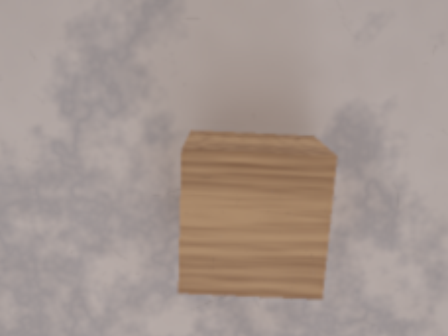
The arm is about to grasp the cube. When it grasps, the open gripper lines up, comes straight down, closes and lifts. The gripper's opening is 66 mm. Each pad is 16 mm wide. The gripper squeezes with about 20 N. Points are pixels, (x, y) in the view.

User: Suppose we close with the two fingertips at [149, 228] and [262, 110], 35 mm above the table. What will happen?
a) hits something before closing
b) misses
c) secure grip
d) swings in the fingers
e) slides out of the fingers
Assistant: e
